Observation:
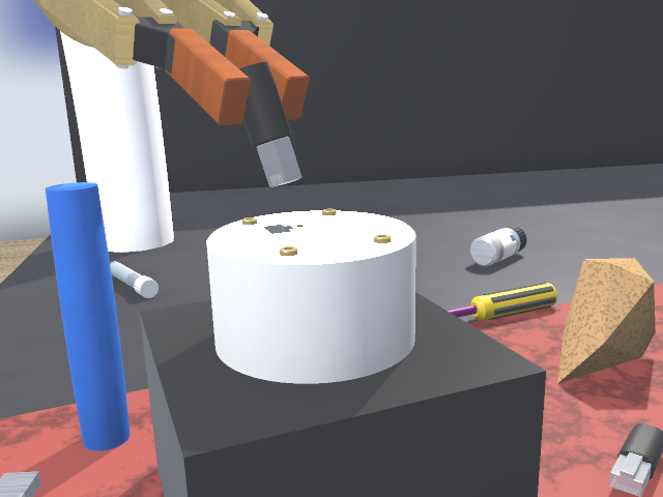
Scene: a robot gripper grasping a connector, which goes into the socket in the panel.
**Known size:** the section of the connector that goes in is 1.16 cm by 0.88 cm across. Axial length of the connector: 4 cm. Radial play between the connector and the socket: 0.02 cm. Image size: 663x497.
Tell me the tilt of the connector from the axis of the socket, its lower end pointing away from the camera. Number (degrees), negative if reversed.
-6
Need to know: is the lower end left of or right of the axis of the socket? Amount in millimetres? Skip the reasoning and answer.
Right, 4 mm
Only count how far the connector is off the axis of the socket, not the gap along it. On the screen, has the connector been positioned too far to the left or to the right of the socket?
It has been positioned too far to the right.
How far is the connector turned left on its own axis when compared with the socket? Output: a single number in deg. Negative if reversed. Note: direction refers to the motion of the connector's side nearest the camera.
-17
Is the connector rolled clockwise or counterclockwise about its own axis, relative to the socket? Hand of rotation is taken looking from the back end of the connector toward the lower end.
Counterclockwise
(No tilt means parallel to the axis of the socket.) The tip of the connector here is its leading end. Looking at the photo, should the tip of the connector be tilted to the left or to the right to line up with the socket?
To the left.
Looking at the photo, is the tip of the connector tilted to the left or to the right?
To the right.
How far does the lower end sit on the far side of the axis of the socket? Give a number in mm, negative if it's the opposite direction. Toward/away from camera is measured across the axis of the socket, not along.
+4
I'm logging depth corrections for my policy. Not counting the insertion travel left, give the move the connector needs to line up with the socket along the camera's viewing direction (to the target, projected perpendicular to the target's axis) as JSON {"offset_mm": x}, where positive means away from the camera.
{"offset_mm": -4}
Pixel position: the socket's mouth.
[276, 229]
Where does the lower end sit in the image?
[285, 183]
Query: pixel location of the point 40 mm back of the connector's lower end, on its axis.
[248, 69]
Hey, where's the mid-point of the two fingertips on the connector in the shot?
[265, 100]
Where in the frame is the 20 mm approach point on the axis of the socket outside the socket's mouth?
[273, 171]
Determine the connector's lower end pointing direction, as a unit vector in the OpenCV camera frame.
[0.30, 0.94, 0.17]
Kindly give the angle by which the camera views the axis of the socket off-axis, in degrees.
77°
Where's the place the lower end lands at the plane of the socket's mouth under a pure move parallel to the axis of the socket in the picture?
[288, 225]
